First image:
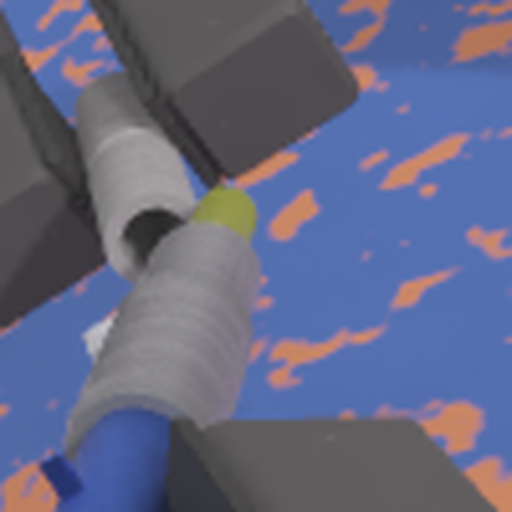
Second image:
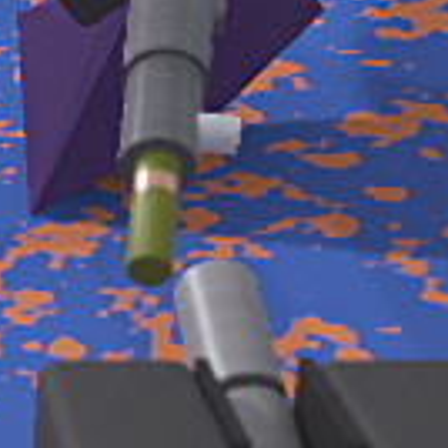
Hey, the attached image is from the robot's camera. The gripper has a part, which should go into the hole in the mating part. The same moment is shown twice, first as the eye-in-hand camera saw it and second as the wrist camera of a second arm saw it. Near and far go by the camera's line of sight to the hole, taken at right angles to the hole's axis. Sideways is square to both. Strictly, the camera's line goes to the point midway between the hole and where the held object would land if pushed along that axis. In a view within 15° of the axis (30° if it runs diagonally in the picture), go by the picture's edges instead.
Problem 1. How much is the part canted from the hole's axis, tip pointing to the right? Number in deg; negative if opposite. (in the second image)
-12
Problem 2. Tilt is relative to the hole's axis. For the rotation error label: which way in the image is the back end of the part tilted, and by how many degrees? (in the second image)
Right, 12°
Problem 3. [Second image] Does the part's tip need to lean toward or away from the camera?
It needs to lean toward the camera.
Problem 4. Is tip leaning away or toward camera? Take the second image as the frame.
away
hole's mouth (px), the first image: [155, 240]
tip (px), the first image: [226, 214]
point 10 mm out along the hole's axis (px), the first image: [168, 283]
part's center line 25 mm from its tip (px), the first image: [186, 324]
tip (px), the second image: [149, 271]
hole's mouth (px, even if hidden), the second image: [214, 291]
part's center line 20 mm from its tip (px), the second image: [161, 130]
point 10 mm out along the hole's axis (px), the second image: [198, 226]
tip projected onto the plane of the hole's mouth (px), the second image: [153, 293]
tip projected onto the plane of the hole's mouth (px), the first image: [221, 201]
